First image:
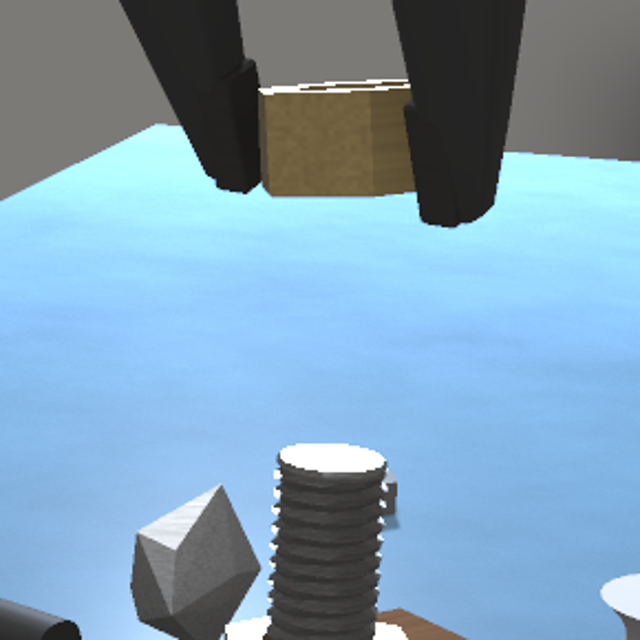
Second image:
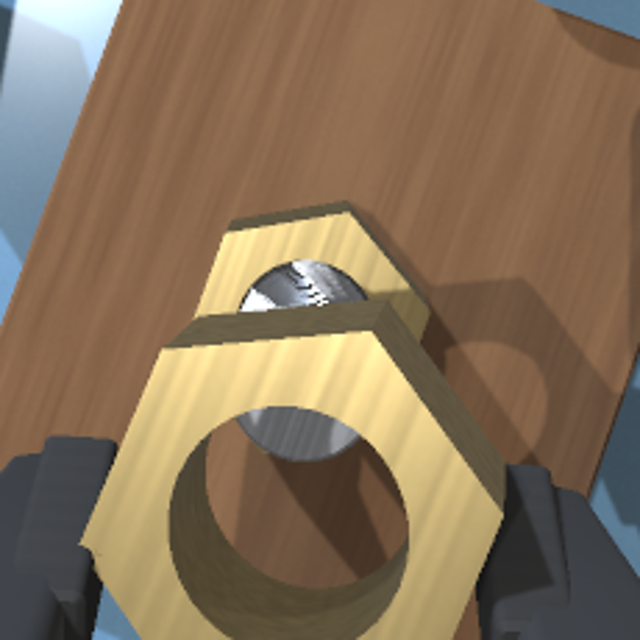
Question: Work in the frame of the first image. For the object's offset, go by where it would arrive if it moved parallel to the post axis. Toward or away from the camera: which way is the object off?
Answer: Away from the camera
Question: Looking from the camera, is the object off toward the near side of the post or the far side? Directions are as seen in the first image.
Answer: Far side
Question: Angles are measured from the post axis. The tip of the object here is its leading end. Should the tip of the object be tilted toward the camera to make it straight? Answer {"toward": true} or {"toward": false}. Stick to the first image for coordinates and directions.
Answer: {"toward": false}
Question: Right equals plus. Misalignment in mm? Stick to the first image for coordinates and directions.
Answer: 2 mm
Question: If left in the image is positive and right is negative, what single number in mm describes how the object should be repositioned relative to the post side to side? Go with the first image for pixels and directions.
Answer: +2 mm
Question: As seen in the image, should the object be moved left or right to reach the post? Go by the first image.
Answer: Left
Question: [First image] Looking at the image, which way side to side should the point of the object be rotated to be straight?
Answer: Left
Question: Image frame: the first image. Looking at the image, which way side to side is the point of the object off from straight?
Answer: Right
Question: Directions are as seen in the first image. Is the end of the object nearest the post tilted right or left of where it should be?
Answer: right
